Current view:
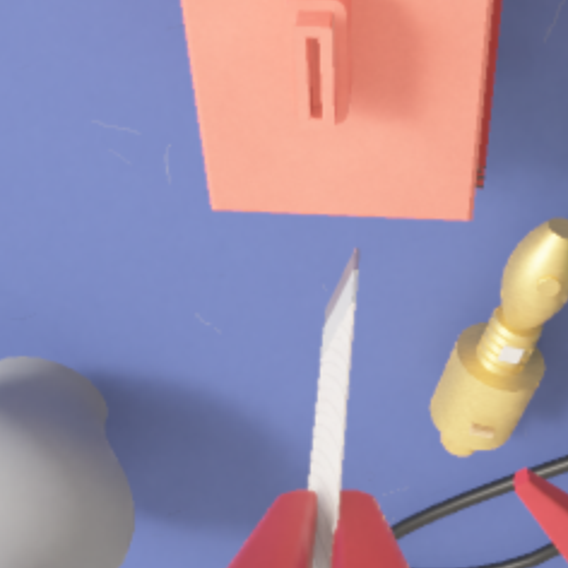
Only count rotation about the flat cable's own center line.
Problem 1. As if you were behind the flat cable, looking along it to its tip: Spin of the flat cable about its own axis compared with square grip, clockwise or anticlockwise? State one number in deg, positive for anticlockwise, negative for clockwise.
-21

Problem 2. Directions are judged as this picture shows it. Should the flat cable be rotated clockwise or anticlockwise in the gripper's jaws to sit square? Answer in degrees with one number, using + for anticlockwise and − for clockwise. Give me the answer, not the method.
21

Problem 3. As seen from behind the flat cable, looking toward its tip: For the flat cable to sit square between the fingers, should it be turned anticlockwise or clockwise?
Anticlockwise

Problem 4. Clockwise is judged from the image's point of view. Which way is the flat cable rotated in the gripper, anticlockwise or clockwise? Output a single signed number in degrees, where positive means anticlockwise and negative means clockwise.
-21
